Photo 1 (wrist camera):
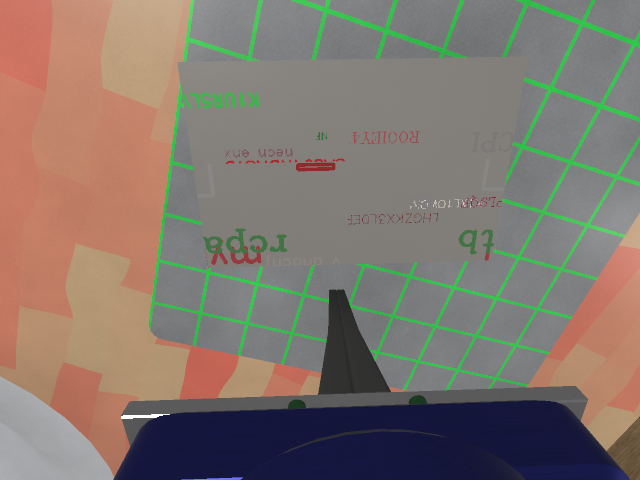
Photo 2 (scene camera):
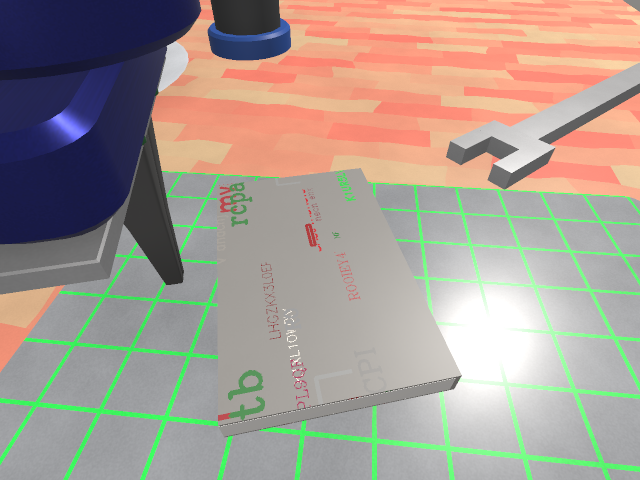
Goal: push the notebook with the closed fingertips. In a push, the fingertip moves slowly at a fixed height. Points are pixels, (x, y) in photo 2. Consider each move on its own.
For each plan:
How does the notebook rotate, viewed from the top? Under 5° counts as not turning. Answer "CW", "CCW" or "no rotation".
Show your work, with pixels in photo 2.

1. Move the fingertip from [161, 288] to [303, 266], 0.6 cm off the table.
Center of mass: [311, 266]
Looking along the push, its line passes 0.1 cm left of the center of mass.
That leaves almost no lever to turn it.
Answer: no rotation

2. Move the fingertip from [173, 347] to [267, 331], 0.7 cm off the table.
Center of mass: [311, 266]
Looking along the push, its line passes 3.2 cm right of the center of mass.
Pushing on the right turns it counterclockwise.
Answer: CCW
